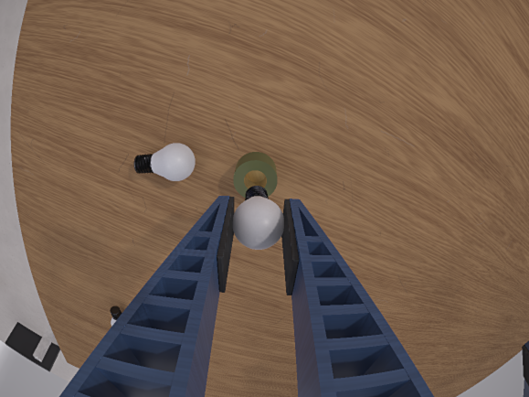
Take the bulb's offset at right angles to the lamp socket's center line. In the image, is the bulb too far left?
No
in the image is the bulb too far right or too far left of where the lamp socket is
too far right
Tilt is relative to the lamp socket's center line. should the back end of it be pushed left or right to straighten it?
left
